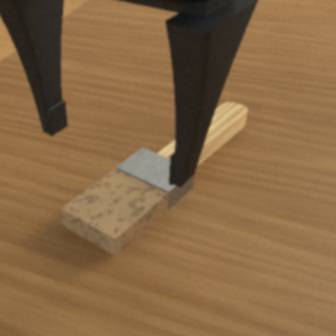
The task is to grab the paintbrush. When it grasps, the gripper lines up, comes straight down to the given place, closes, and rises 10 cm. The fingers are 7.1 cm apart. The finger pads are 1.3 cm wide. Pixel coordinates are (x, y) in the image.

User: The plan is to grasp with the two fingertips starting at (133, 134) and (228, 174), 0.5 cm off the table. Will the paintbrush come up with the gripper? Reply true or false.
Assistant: true
